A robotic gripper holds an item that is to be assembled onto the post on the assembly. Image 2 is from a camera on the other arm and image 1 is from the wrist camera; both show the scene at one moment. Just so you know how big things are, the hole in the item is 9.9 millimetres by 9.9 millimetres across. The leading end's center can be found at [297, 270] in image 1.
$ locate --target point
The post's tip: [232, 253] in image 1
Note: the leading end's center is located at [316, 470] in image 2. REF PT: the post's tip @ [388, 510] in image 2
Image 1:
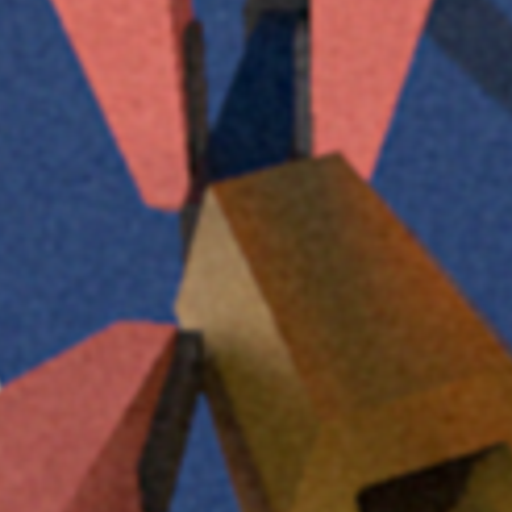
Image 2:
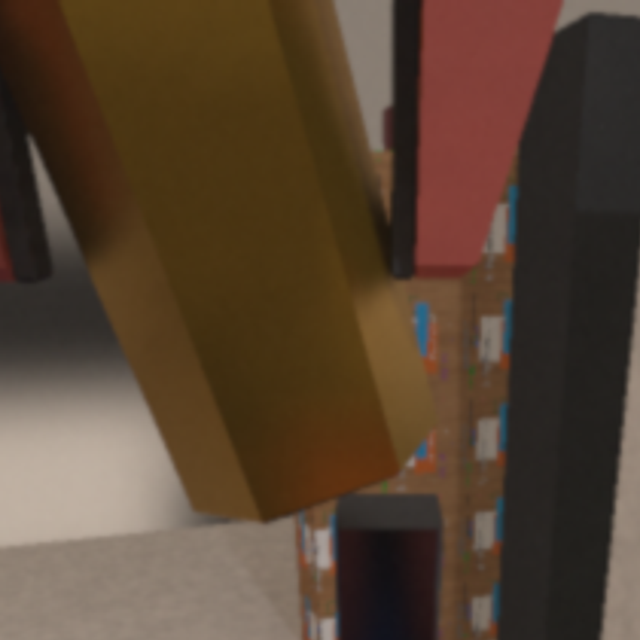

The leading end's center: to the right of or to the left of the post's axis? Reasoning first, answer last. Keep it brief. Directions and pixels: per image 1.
Leading end at [297, 270], post at [232, 253]
Gap along the axis ≈ 3.6 mm
Pushed straight on, it lands at [300, 253]
Its miss has a component of 66.3 px to the right
Scale that way ≈ 10.9 px/mm
Offset = 66.3 / 10.9 = 6.1 mm
=> Right
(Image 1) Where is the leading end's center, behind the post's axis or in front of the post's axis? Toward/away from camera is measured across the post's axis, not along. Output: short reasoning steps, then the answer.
Image 1: leading end at [297, 270], post at [232, 253]
Image 2: leading end at [316, 470], post at [388, 510]
Let g be the gap along the axis, d the offset away from image 1's camera, and s the offset to the right in image 1
s ≈ 6.1 mm
In image 1 it looks -0.2 mm out along the axis: 0.42 g + 0.9 d - 0.06 s = -0.2
In image 2 it looks 3.4 mm out along the axis: 0.95 g + 0.31 d + 0.07 s = 3.4
Solving: g = 3.6 mm, d = -1.5 mm
=> In front
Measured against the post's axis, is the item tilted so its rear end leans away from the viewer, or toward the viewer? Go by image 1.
Toward
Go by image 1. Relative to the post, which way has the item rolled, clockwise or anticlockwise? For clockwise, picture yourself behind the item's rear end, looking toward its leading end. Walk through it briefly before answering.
Across its leading end, its midline runs from [182, 304] to [410, 236]
Matched to the post, that would run from [178, 283] to [411, 257]
So it's rolled about 11° anticlockwise
=> Anticlockwise
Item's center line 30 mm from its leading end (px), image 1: [397, 445]
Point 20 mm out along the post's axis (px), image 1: [203, 359]
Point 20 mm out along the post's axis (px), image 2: [390, 254]
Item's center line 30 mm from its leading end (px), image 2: [173, 46]
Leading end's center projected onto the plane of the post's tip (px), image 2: [318, 510]
